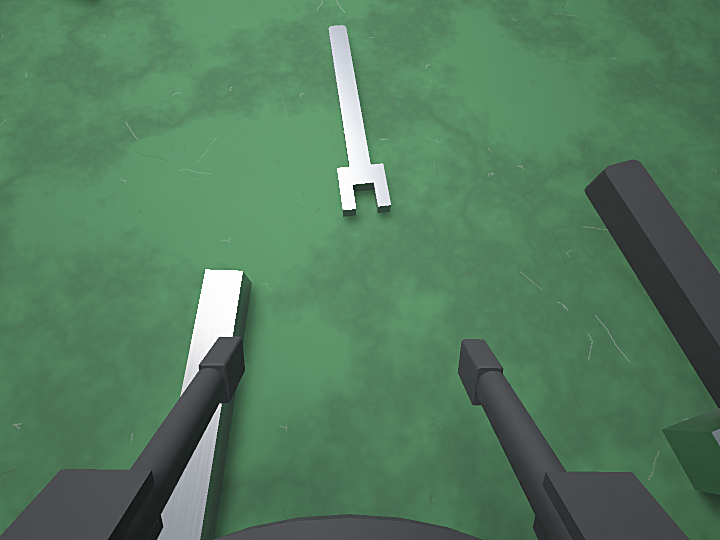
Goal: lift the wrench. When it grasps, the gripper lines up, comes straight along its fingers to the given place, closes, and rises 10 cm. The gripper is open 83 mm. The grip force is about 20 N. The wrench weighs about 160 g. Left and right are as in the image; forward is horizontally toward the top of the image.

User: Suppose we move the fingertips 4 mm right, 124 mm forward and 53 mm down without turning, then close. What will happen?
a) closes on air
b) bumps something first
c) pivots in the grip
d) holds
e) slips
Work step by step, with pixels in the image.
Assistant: Open fingertips: (295, 169) and (424, 172)
Their height above the table: 10 mm
Way in: clear.
The fingers overlap it by 3 mm from their tips.
Width at the pads: 30 mm
Once gripped, the pads press on it about 5° from head-on.
Weight: about 160 g
Center of mass: (351, 118)
The pads can hold that.
Answer: d

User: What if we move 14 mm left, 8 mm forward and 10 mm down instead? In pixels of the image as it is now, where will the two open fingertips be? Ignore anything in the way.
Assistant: (220, 337) and (418, 339)
